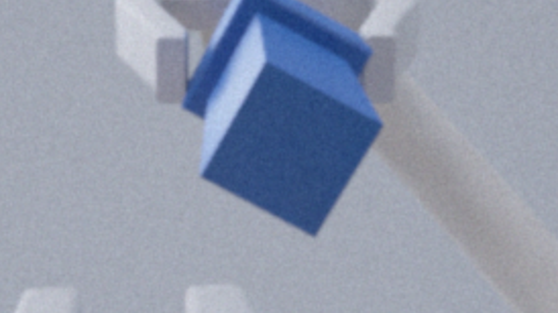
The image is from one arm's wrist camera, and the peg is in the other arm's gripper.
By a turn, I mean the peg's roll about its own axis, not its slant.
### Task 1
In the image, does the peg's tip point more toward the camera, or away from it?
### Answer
Toward
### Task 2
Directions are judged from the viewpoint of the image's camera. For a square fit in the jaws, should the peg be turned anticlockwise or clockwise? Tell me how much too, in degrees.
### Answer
Anticlockwise, 29°
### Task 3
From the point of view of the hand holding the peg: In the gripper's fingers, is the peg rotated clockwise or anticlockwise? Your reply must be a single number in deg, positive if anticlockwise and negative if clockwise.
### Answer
29
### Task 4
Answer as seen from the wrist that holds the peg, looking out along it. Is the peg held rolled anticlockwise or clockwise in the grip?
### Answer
Anticlockwise
